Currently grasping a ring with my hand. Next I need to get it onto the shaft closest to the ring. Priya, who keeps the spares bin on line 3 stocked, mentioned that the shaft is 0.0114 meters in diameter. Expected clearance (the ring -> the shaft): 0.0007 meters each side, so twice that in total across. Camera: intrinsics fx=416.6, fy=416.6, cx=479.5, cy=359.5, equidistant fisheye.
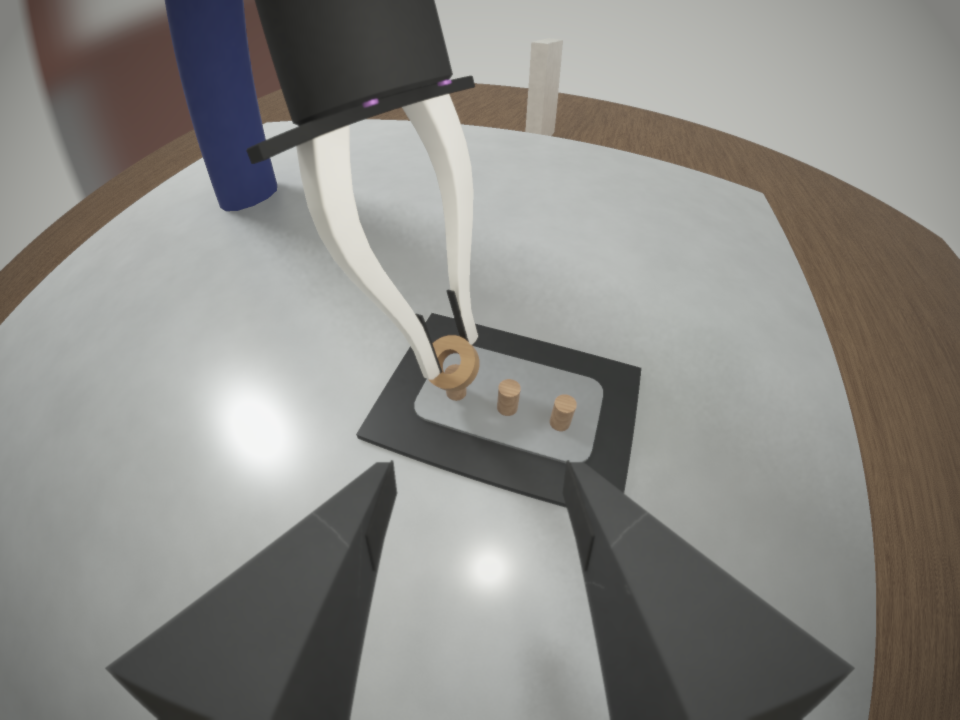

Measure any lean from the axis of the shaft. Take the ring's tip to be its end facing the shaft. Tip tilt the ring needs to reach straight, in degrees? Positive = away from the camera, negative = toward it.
-25°
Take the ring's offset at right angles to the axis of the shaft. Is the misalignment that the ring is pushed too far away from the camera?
No
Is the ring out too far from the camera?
No
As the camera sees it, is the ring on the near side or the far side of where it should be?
the near side
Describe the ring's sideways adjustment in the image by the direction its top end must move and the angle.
Right, 20°
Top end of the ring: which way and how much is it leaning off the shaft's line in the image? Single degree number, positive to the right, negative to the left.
-20°
